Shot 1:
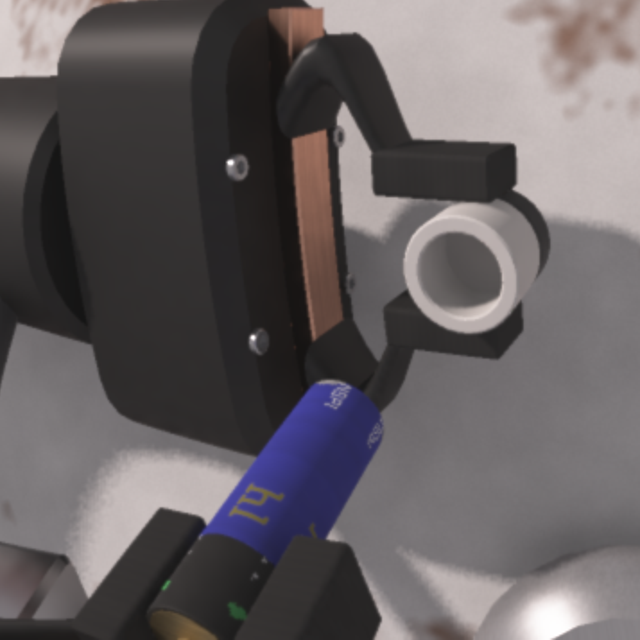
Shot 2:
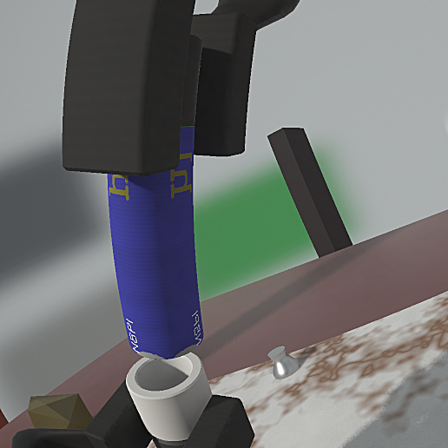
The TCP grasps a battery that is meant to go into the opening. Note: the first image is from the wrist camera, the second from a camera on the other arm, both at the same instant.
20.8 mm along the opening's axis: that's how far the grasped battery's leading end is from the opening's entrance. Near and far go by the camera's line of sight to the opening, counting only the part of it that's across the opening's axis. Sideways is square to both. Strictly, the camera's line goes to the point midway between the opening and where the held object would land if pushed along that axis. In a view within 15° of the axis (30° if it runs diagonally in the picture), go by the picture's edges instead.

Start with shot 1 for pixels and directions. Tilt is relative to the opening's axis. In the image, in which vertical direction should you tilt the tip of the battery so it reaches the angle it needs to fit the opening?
Down
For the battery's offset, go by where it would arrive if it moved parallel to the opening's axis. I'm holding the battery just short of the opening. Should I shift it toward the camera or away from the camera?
I should shift it toward the camera.
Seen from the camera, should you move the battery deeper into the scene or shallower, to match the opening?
Shallower
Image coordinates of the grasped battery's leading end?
(344, 416)
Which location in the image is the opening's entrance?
(459, 276)
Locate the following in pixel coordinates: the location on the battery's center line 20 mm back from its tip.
(292, 495)
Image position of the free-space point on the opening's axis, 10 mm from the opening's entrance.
(438, 296)
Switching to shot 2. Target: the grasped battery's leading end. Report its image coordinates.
(166, 338)
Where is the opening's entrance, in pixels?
(163, 371)
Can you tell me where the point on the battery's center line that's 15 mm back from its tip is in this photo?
(154, 259)
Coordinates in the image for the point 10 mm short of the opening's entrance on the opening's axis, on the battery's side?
(151, 337)
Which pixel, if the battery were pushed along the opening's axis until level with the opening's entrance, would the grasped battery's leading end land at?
(197, 423)
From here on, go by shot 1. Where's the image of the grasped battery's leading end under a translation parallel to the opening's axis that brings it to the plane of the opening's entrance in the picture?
(394, 363)
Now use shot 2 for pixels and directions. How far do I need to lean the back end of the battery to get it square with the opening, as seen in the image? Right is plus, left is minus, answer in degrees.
-5.8°
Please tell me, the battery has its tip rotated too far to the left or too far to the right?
Too far to the left.
